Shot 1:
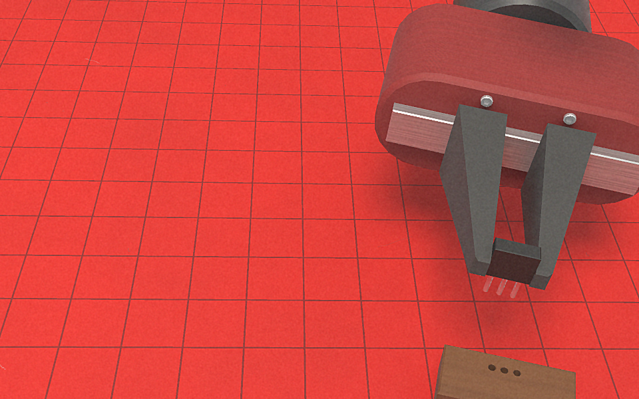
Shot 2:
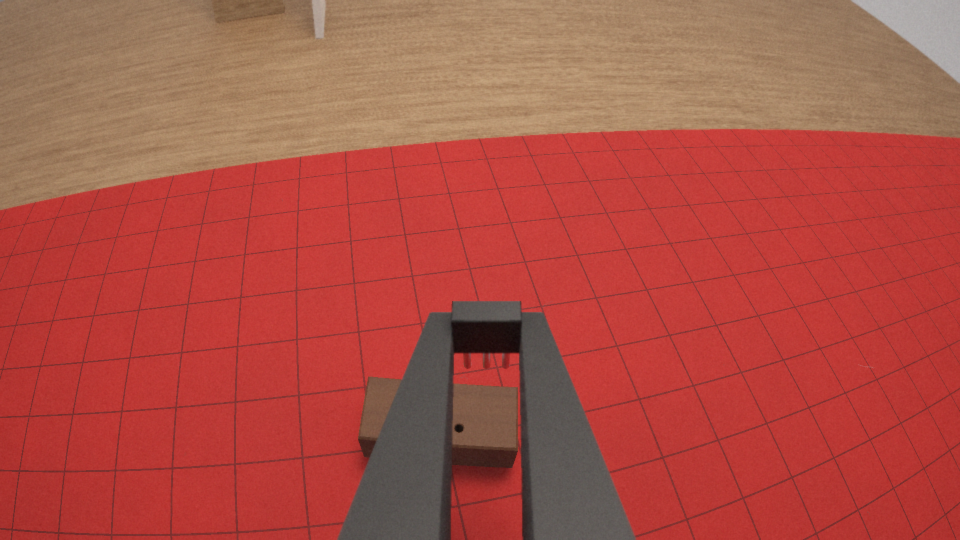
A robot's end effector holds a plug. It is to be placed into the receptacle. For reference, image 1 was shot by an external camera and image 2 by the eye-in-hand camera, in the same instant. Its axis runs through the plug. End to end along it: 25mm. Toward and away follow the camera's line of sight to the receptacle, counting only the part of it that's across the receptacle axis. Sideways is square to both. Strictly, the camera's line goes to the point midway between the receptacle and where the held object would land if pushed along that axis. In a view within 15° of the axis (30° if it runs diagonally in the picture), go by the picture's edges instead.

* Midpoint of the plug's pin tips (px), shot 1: [498, 293]
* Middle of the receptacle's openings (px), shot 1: [504, 369]
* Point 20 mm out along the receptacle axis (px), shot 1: [515, 340]
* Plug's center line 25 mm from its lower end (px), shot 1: [518, 248]
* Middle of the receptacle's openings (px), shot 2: [444, 427]
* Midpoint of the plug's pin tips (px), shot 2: [486, 365]
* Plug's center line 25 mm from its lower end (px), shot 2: [486, 310]
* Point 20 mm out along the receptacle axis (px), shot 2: [444, 400]
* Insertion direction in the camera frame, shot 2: [-0.07, 0.66, 0.75]
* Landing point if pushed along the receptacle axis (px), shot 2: [477, 431]
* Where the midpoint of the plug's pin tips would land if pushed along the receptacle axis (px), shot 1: [477, 362]
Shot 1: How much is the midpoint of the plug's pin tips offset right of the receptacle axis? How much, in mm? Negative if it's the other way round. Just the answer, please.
-11
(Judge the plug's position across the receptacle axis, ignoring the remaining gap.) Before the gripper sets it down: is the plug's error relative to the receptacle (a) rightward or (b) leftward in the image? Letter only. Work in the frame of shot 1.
b
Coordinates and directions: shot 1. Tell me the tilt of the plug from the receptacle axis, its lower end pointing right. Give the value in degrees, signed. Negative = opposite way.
-4
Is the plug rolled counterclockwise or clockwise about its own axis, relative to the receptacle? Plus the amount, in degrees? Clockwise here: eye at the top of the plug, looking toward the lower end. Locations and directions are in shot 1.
Counterclockwise, 2°
